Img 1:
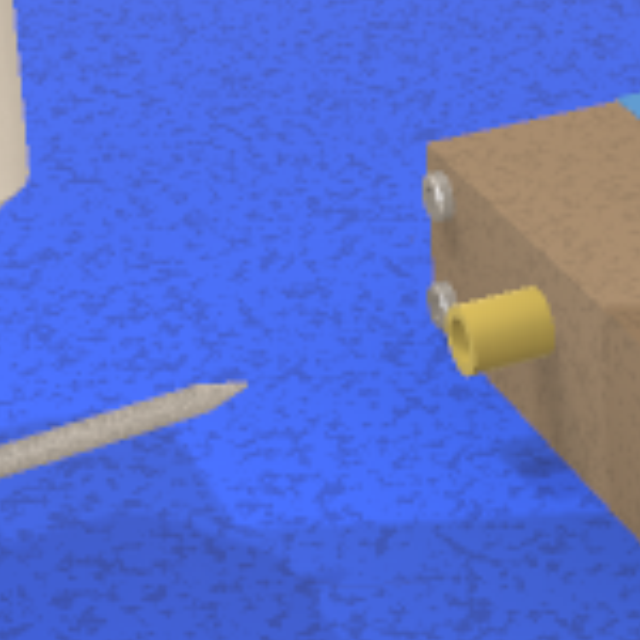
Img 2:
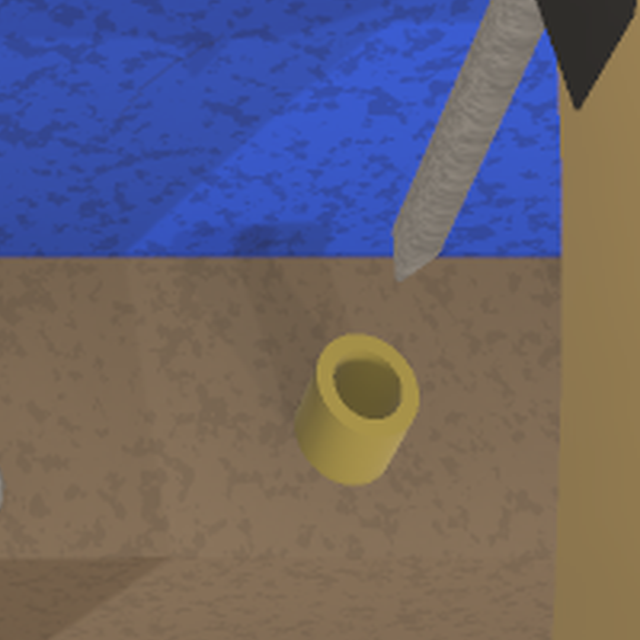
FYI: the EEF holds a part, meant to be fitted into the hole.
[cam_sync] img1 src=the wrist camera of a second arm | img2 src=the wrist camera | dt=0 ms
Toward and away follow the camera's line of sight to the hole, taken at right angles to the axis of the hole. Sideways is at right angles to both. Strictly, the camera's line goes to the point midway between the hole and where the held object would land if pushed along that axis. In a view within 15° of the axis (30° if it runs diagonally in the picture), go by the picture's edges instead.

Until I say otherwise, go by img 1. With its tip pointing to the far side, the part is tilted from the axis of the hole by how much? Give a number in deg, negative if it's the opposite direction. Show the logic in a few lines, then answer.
If it were straight, the part would be seen about 75° from end-on
It's seen about 81° from end-on
Its rear end leans 81 - 75 = 6° to the far side, so its tip points to the near side
Answer: -6
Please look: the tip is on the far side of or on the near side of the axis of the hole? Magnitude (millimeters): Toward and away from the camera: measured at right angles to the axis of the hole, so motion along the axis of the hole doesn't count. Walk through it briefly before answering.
Img 1: tip at (246, 384), hole at (460, 341)
Img 2: tip at (398, 278), hole at (367, 384)
Let g be the gap along the axis, d the offset away from img 1's camera, and s the offset downward in img 1
s ≈ -1.3 mm
In img 1 it looks 25.6 mm out along the axis: 0.94 g + 0.33 d = 25.6
In img 2 it looks 7.8 mm out along the axis: 0.46 g + 0.82 d + 0.34 s = 7.8
Solving: g = 29.5 mm, d = -6.5 mm
Answer: 6.5 mm to the near side
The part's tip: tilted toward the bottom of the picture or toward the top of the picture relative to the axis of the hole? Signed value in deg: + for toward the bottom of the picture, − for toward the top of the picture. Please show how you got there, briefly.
Tip at (246, 384)
20 mm back along its center line: (82, 436)
If it were straight, that would be at (82, 426)
The difference has a component of 9.7 px toward the bottom of the picture
At about 8.69 px/mm, that's 9.7 / 8.69 = 1.1 mm
Its rear end leans asin(1.1 / 20) = 3° that way, so its tip points toward the top of the picture
Answer: -3
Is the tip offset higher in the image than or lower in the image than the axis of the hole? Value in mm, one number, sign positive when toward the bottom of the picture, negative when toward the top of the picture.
-1.3
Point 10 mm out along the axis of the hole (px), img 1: (386, 360)
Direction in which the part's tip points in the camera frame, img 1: [0.91, -0.26, 0.32]
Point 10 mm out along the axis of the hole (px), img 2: (392, 334)
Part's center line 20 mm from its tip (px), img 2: (472, 115)
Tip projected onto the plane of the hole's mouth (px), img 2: (323, 436)
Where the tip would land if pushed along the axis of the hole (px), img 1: (475, 326)
